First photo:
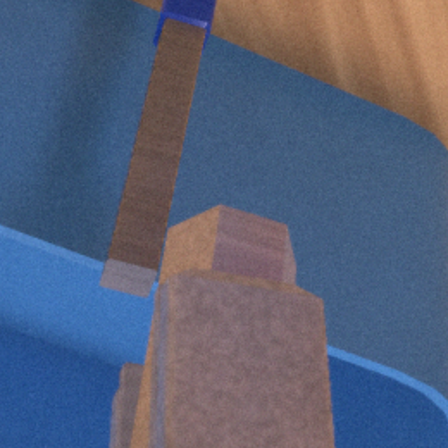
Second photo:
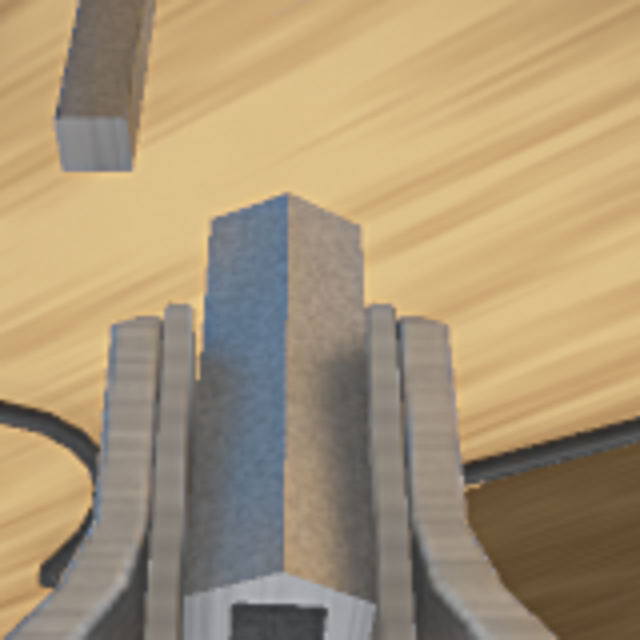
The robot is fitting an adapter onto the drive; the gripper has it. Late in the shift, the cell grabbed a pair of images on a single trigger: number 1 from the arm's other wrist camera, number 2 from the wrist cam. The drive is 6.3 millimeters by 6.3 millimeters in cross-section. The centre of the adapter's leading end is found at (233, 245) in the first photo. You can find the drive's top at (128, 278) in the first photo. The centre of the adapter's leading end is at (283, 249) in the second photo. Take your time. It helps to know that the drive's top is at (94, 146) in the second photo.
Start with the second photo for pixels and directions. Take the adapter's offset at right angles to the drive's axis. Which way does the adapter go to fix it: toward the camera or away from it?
Toward the camera, 7.3 mm.

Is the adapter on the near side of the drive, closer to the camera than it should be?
No

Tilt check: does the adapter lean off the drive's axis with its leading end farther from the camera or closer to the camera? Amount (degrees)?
closer, 1°

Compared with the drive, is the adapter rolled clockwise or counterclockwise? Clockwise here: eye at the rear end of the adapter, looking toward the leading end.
clockwise

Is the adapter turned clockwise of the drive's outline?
Yes.

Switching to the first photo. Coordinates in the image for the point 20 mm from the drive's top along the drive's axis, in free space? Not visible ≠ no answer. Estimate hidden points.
(95, 423)

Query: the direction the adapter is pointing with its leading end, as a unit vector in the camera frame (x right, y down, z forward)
[0.11, -0.74, 0.66]

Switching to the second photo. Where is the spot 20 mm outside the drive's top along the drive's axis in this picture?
(63, 324)

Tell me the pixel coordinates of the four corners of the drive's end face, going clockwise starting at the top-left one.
(52, 119), (126, 118), (133, 172), (62, 172)

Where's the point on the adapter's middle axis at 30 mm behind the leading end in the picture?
(278, 554)

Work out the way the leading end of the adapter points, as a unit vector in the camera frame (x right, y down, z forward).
[0.01, -0.68, 0.73]

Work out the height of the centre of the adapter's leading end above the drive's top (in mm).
3.4 mm

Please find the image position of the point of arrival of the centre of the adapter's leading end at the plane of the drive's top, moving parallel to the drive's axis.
(284, 222)

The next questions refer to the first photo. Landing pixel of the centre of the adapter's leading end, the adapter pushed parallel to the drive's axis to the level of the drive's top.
(236, 222)

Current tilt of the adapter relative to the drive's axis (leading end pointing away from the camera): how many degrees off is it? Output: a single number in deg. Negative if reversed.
0

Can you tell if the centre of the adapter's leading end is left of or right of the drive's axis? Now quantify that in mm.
right, 11.4 mm

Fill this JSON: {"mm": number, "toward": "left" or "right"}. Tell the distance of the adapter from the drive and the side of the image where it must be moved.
{"mm": 11.4, "toward": "left"}
